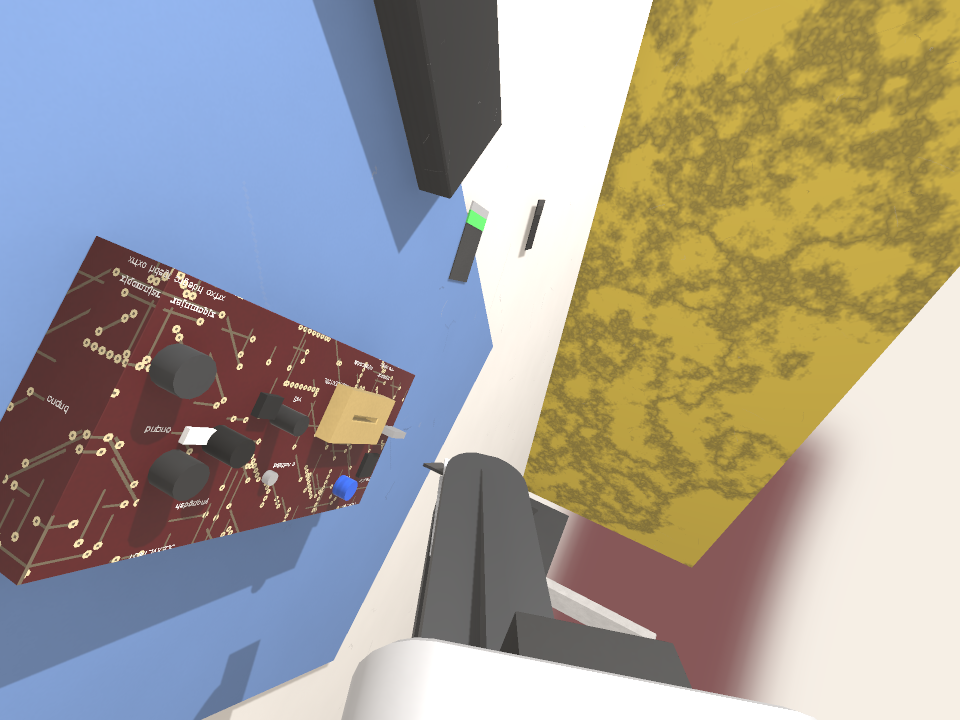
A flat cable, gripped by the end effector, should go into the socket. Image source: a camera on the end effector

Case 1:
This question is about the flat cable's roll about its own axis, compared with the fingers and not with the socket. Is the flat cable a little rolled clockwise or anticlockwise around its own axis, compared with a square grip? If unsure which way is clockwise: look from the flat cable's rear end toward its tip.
Clockwise
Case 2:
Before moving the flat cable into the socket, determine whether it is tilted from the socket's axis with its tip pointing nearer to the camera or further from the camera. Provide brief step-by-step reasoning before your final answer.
If it were straight, the flat cable would be seen about 74° from end-on
It's seen about 72° from end-on
Its rear end leans 74 - 72 = 2° nearer to the camera, so its tip points further from the camera
Answer: Further
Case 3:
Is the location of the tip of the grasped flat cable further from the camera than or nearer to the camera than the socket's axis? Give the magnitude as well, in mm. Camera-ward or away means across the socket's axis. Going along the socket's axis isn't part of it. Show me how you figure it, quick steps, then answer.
Tip at [432, 464], socket at [365, 419]
Gap along the axis ≈ 21.9 mm
Pushed straight in, it lands at [373, 435]
Its miss has a component of 13.7 px further from the camera
Scale that way ≈ 1.35 px/mm
Offset = 13.7 / 1.35 = 10.1 mm
Answer: Further, 10.1 mm
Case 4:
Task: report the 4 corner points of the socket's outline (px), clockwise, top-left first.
[354, 415], [378, 419], [376, 423], [352, 420]
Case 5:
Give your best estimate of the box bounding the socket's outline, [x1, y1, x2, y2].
[352, 415, 378, 423]
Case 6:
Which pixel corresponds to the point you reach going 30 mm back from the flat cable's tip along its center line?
[521, 507]
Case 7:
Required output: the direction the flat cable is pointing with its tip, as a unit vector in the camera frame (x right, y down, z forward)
[-0.88, -0.35, 0.31]
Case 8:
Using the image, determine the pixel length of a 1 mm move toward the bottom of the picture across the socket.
3.4
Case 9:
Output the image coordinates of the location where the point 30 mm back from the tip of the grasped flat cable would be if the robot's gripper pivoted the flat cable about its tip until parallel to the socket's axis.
[521, 507]
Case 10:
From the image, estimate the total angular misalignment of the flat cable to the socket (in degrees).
2 degrees
